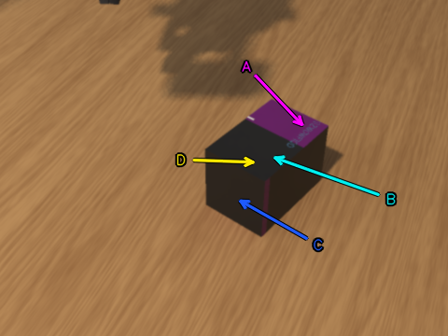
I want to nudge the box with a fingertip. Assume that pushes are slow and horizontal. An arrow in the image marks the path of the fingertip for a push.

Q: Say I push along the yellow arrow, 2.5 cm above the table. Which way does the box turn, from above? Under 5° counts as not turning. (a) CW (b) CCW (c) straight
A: b
